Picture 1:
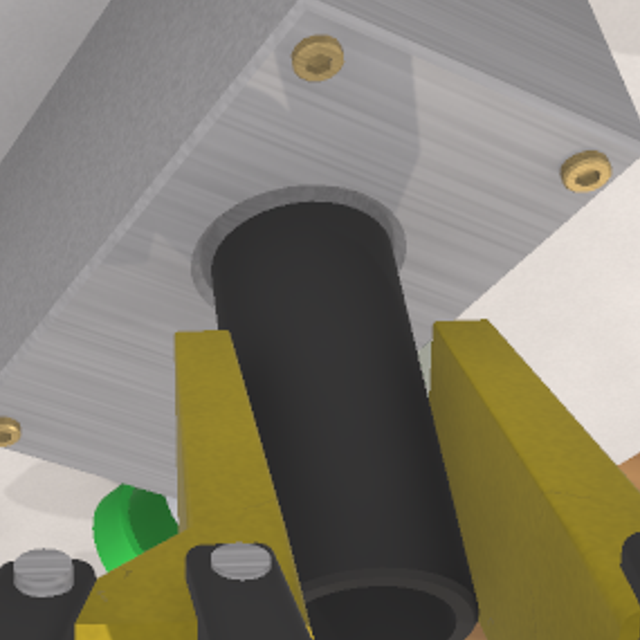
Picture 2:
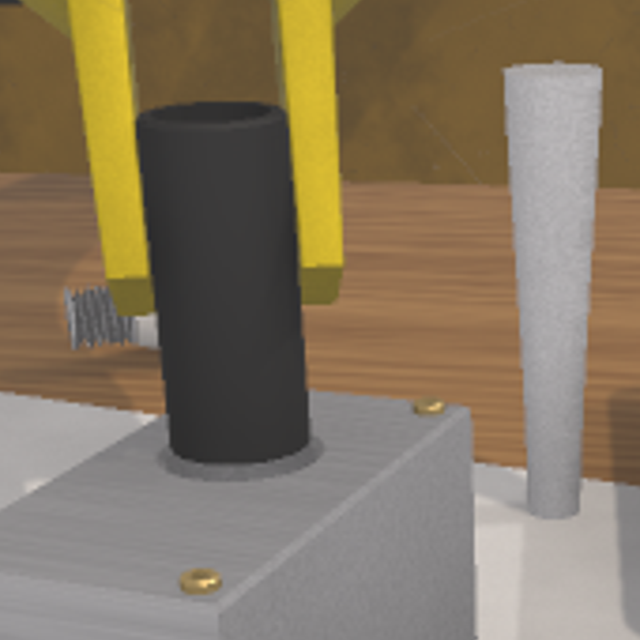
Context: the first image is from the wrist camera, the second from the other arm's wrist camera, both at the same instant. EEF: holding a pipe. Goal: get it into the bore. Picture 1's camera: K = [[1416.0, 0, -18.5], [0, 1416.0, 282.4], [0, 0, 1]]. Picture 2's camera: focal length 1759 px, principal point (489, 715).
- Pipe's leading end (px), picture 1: (301, 264)
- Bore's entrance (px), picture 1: (297, 260)
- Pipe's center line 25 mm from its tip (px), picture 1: (330, 426)
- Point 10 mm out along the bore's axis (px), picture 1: (308, 321)
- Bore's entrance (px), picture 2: (240, 452)
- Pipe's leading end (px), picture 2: (240, 441)
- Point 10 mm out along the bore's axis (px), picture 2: (235, 391)
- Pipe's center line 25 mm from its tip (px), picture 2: (226, 285)
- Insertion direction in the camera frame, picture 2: [0.02, 0.88, 0.47]
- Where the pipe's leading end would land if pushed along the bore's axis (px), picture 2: (241, 450)
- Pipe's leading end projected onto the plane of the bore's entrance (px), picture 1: (299, 255)

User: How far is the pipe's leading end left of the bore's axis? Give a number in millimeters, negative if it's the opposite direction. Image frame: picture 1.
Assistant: -0.3

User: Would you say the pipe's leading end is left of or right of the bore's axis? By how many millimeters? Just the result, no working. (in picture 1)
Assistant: 0.3 mm right

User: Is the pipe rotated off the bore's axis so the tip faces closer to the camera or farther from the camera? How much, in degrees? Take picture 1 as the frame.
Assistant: 0 degrees
